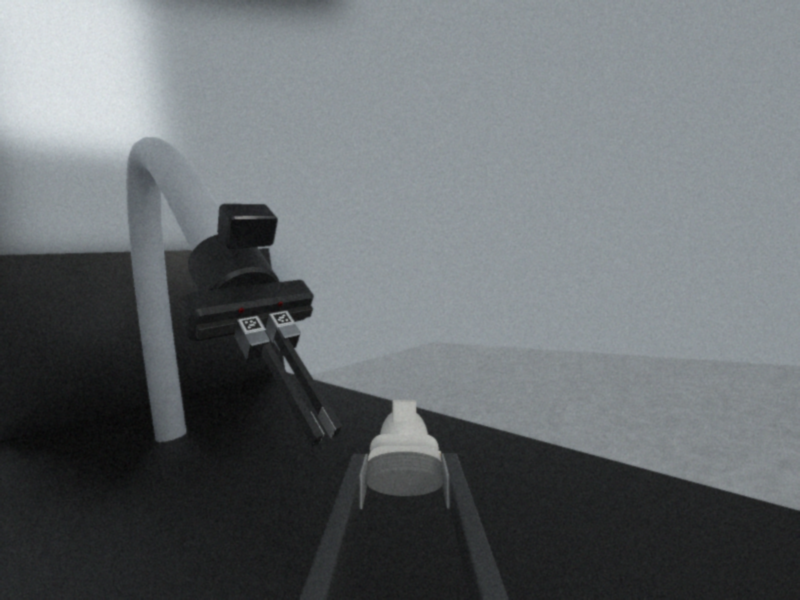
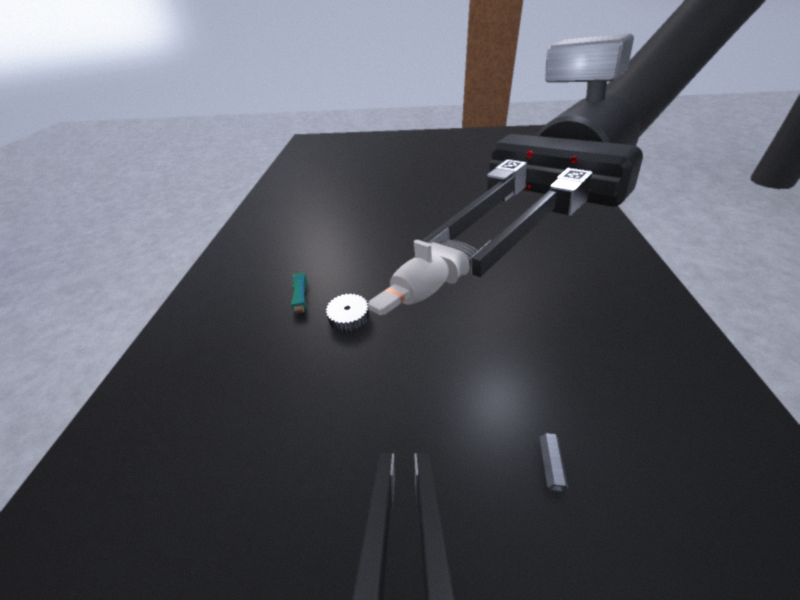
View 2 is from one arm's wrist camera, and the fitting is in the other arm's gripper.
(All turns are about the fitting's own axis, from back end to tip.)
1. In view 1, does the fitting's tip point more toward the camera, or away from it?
Away
